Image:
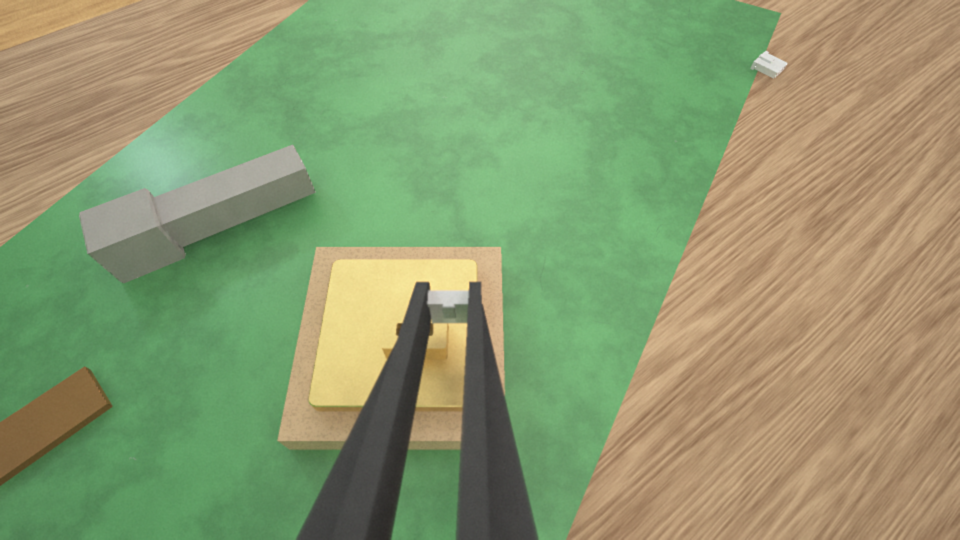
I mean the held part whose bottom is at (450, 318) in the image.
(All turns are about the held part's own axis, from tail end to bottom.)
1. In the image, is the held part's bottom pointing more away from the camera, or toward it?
away
